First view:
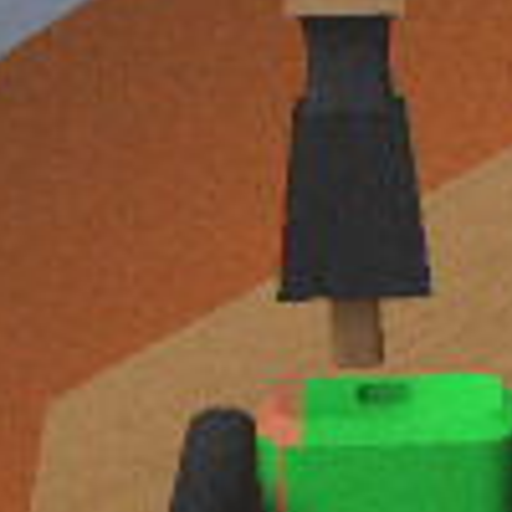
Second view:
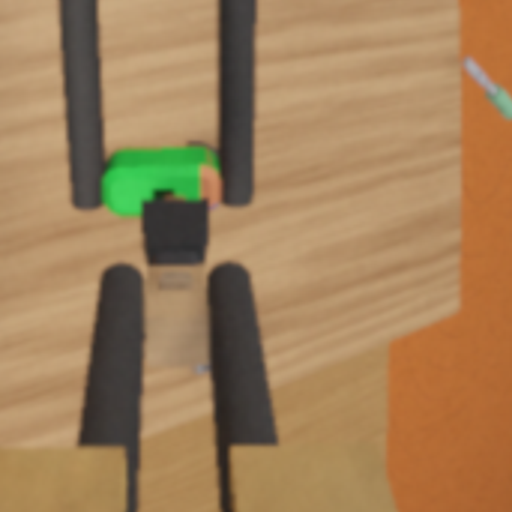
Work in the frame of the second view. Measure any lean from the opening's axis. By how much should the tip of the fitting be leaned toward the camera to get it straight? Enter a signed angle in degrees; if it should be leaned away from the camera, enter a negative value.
-3.6°

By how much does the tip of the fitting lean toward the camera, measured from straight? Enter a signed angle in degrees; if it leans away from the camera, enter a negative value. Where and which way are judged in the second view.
3.6°

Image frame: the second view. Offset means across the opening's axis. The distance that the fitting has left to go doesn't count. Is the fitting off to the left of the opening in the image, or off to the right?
It's off to the right.

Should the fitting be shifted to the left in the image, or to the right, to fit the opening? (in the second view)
It should be shifted to the left.

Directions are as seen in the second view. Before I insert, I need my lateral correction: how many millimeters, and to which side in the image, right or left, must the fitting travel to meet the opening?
2.7 mm, left
